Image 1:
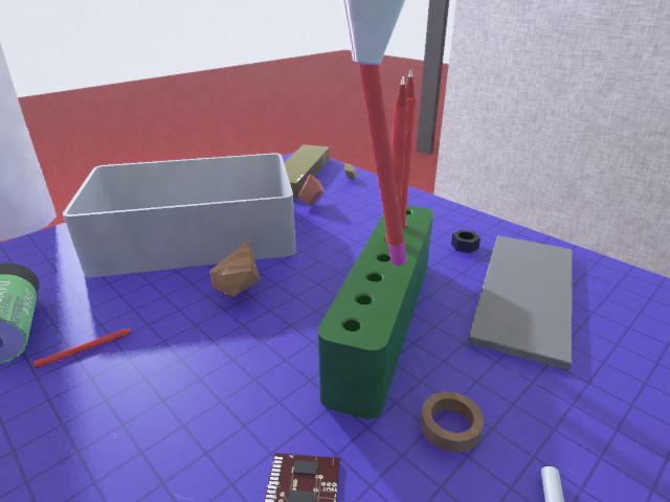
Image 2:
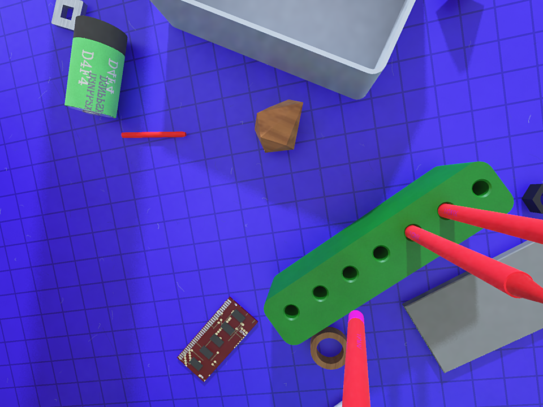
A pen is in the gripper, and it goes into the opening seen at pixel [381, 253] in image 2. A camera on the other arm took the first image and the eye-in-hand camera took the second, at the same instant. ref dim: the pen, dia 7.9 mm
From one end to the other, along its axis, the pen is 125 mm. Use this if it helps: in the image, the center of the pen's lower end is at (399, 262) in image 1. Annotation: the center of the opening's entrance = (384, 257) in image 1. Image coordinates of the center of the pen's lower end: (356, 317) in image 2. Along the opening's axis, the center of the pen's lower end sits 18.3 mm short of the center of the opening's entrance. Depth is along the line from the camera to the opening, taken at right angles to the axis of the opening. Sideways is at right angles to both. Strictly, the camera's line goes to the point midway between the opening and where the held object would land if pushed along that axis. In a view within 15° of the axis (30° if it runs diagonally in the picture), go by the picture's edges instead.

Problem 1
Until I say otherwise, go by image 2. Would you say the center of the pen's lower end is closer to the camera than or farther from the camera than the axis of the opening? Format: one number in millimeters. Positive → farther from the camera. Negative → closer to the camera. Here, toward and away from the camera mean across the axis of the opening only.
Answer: 18
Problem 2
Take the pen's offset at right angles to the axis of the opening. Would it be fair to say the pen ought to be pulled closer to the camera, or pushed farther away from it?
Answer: pulled
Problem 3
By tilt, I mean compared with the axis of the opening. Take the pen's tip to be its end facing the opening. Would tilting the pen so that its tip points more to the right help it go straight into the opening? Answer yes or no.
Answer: no
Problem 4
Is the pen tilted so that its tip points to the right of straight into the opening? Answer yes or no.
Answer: yes
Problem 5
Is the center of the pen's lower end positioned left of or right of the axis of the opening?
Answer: left
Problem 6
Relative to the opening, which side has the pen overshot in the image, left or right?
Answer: Left
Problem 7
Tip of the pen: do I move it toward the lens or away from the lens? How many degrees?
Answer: Toward the lens, 10°
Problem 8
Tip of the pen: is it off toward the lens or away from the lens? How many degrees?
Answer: Away from the lens, 10°
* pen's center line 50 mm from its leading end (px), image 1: (385, 172)
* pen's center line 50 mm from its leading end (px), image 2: (356, 363)
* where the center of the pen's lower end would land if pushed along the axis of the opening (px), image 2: (351, 302)
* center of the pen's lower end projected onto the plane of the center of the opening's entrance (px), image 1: (397, 291)
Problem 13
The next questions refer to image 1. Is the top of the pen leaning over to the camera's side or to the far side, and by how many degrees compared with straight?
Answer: To the camera's side, 2 degrees.
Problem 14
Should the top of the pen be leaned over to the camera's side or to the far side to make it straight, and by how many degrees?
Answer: To the far side, 2 degrees.
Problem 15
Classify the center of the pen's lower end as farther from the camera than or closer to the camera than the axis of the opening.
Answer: closer
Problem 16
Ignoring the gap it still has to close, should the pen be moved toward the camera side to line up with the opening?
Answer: No
